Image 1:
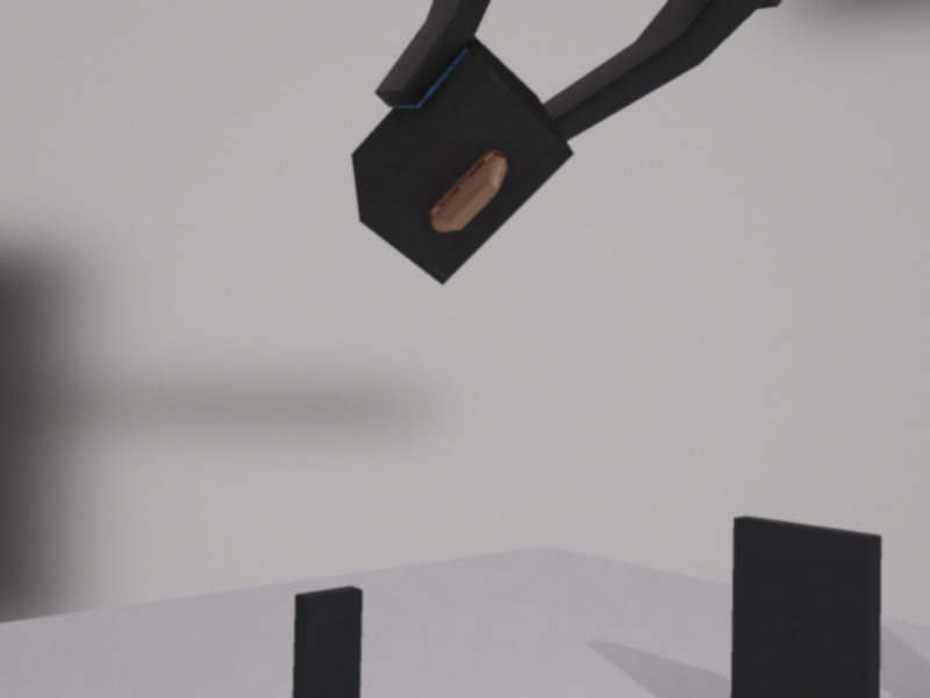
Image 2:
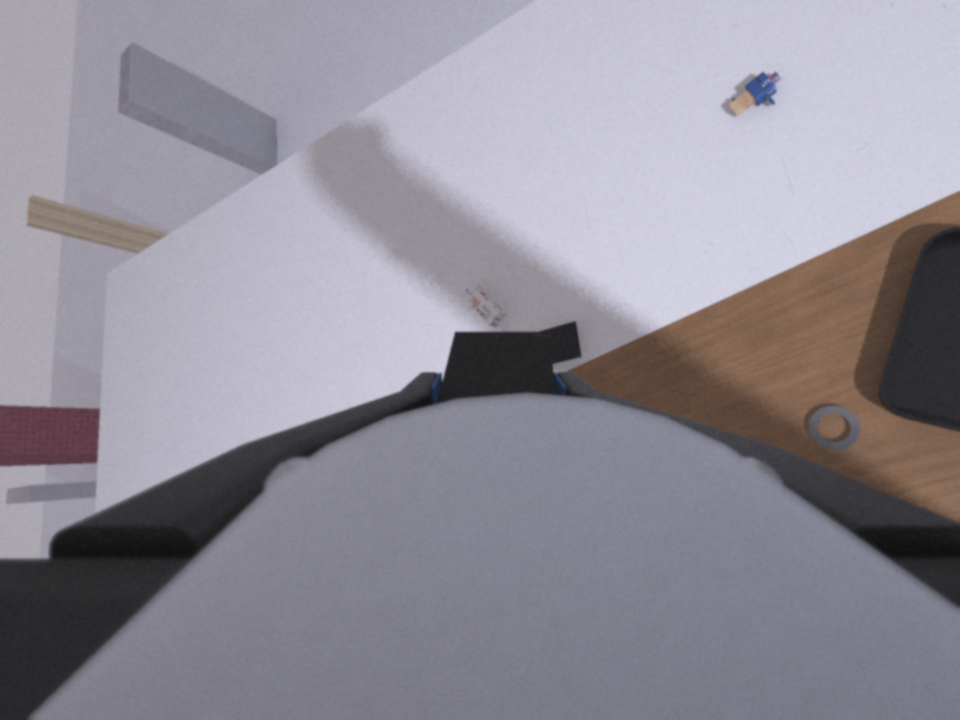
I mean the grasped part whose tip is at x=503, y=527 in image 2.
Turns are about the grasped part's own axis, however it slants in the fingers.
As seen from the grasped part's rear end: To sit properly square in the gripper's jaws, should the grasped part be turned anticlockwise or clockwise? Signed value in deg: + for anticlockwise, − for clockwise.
4.3

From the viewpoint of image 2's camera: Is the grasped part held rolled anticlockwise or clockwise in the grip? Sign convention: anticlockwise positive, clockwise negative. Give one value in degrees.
-4.3
